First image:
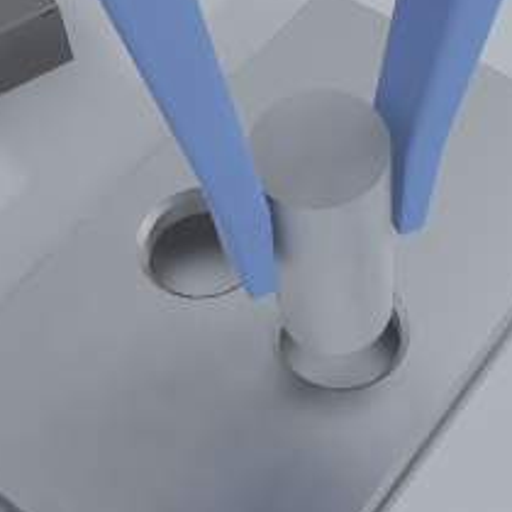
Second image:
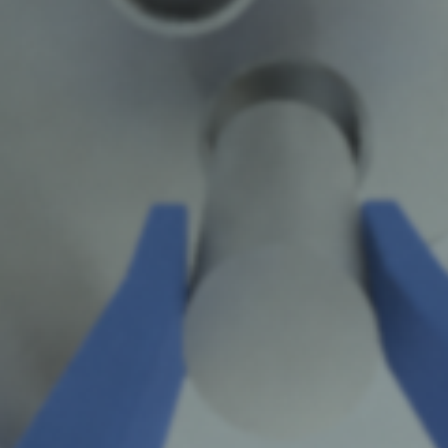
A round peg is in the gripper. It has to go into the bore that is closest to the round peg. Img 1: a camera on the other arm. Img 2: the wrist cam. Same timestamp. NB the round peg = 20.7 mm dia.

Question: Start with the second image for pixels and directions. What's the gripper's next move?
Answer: Tilt the round peg's rear end 5° right, pivoting on its tip. Move the round peg 1.4 mm right. Then slide it straight in.
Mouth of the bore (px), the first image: (339, 327)
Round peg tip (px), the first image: (335, 302)
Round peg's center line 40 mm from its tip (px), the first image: (321, 182)
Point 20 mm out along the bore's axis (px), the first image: (340, 272)
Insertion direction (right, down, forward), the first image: [0.03, 0.55, 0.84]
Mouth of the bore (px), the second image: (285, 142)
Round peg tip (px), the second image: (282, 171)
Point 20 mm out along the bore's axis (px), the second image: (295, 188)
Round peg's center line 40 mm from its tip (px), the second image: (280, 302)
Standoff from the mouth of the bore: 11.3 mm
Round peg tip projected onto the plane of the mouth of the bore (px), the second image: (276, 146)
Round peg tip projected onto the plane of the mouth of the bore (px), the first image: (334, 332)

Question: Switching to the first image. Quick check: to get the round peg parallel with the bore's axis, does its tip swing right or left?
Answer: Left

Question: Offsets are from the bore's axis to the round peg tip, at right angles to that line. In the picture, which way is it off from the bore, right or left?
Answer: left
